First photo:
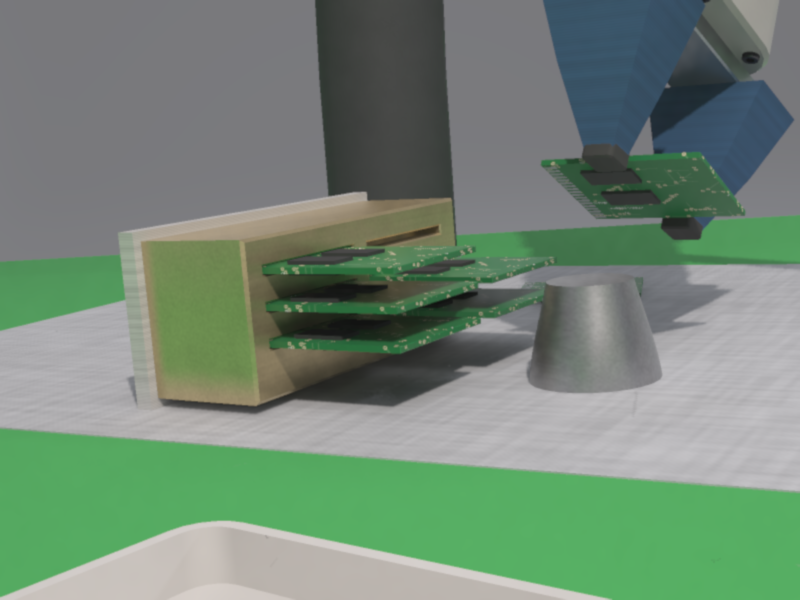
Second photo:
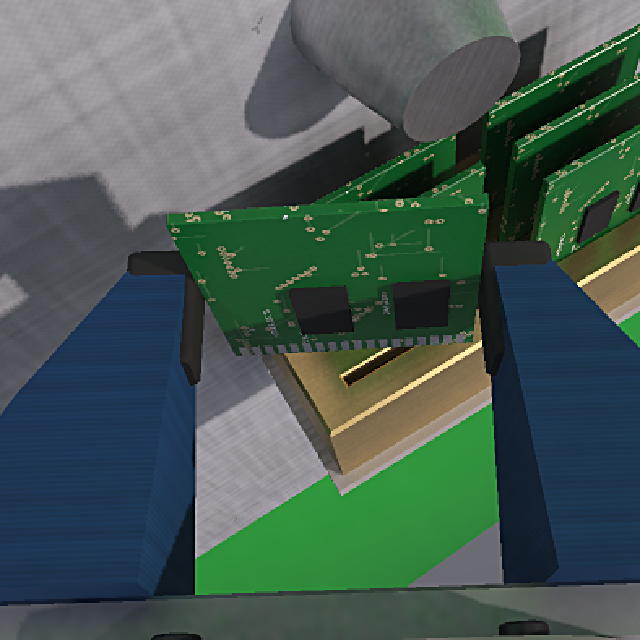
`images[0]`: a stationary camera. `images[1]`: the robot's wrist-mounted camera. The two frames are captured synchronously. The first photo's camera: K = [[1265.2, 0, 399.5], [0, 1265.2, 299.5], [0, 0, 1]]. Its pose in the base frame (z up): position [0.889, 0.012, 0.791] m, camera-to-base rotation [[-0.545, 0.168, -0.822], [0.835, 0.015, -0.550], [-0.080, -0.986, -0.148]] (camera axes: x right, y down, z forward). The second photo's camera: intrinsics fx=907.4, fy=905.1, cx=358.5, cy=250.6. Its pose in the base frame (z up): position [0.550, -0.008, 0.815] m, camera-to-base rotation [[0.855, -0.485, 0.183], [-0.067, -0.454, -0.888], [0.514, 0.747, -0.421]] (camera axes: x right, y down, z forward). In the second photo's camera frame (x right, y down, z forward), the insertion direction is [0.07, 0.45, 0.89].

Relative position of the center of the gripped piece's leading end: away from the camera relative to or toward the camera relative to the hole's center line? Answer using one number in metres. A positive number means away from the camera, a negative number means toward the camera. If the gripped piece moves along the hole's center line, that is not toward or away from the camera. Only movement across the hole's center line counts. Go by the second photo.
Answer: -0.018

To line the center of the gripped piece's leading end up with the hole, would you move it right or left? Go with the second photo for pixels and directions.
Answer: right

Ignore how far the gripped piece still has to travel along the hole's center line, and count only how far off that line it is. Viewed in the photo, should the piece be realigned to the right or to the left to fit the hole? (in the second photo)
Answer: Right

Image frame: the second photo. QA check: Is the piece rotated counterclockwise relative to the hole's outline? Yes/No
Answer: No

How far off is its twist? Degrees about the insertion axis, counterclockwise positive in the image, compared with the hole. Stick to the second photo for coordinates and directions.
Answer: -29.0
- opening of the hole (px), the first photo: (405, 237)
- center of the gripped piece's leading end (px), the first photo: (569, 190)
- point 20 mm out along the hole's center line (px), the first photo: (465, 236)
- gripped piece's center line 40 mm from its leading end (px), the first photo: (708, 185)
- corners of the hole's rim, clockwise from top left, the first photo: (367, 242), (440, 225), (440, 233), (367, 250)
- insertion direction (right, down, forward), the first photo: [-0.83, -0.02, 0.55]
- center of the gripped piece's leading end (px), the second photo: (353, 345)
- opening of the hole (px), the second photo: (423, 334)
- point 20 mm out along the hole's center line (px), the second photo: (423, 295)
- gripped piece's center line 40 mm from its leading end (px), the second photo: (329, 225)
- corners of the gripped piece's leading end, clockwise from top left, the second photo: (236, 347), (471, 333), (472, 343), (236, 356)
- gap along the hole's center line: 0.043 m
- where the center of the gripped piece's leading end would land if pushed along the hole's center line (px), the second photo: (368, 422)
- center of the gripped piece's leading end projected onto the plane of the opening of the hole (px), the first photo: (438, 195)
